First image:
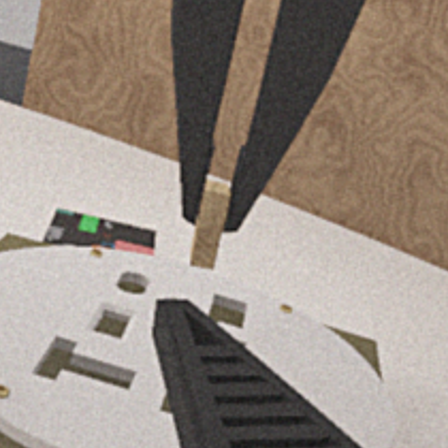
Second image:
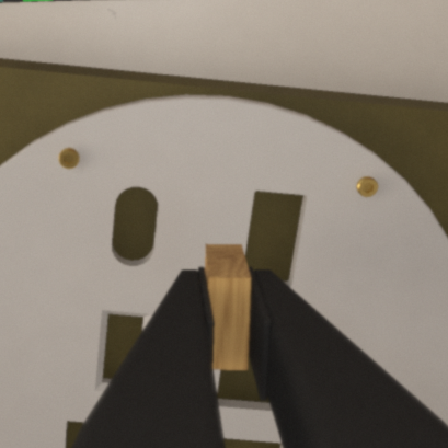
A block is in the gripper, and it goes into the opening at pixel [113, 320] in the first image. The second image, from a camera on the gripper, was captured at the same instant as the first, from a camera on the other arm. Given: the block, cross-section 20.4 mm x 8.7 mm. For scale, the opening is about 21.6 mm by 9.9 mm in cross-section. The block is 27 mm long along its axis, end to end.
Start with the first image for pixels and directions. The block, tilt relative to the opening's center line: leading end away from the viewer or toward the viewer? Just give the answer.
Toward

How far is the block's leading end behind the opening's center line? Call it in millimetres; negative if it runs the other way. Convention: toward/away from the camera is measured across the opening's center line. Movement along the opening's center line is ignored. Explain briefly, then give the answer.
The first image: leading end at x=201, y=260, opening at x=113, y=320
The second image: leading end at x=222, y=284, opening at x=122, y=353
Let g be the gap along the axis, d the offset away from the first image's camera, and s the offset to the right in the first image
s ≈ 24.2 mm
In the first image it looks 28.0 mm out along the axis: 0.91 g + 0.41 d - 0.02 s = 28.0
In the second image it looks -18.0 mm out along the axis: 0.47 g - 0.88 d - 0.03 s = -18.0
Solving: g = 18.1 mm, d = 29.3 mm
Final answer: 29.3

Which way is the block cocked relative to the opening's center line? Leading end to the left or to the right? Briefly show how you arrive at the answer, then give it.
Leading end at x=201, y=260
20 mm back along its center line: x=212, y=206
If it were straight, that would be at x=215, y=208
The difference has a component of 2.9 px to the left
At about 2.87 px/mm, that's 2.9 / 2.87 = 1.0 mm
Its rear end leans asin(1.0 / 20) = 3° that way, so its leading end points to the right
Final answer: Right

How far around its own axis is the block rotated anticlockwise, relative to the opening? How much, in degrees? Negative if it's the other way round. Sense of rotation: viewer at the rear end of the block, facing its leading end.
6
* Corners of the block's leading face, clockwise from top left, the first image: x=189, y=251, x=213, y=255, x=214, y=271, x=189, y=266
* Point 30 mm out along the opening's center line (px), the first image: x=133, y=237
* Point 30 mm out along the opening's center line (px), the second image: x=118, y=412
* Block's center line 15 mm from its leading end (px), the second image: x=225, y=305
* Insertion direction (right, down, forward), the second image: [0.00, -0.32, 0.95]
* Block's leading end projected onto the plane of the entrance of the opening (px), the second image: x=216, y=258
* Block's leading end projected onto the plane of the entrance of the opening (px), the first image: x=189, y=306

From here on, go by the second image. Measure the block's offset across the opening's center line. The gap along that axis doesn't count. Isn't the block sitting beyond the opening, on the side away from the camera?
No

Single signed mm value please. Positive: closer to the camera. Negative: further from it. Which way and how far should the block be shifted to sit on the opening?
-26.6
